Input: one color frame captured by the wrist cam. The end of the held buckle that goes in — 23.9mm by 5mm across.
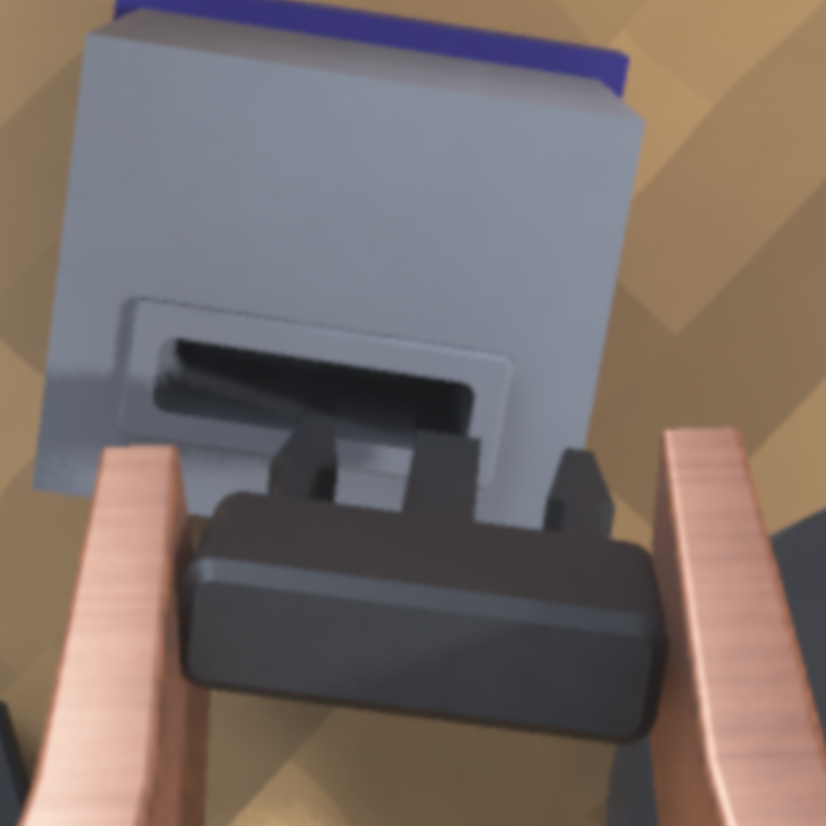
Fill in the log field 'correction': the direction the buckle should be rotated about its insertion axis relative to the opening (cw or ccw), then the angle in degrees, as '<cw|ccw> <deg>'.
cw 2
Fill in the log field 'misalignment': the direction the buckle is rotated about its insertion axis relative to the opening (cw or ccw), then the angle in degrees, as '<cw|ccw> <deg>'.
ccw 2
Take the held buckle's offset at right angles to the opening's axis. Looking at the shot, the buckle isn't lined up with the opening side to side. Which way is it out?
Right
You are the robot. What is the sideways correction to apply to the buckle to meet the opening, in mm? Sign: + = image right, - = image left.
-10.1 mm
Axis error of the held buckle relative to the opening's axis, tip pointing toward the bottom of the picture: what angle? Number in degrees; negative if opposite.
-2
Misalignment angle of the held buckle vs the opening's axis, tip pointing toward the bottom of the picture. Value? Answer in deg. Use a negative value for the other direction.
-2
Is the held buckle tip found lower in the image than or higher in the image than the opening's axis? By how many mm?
Lower, 2.6 mm
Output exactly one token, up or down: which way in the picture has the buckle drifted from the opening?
down
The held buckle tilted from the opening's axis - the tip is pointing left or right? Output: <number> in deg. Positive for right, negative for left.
3
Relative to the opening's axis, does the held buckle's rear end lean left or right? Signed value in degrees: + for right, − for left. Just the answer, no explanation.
-3
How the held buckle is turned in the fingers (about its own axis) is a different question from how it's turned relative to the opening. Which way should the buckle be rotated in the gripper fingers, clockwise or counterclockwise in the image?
Counterclockwise
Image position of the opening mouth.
(313, 397)
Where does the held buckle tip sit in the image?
(445, 465)
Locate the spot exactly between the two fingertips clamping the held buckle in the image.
(422, 563)
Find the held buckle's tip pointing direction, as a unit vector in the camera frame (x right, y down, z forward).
[0.08, -0.30, 0.95]
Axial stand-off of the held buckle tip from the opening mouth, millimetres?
Hard to tell when looking along the axis: about 8 to 27 mm. A side view would settle it.
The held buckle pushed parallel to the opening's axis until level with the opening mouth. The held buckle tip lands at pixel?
(441, 430)
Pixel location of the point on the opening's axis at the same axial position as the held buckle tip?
(308, 429)
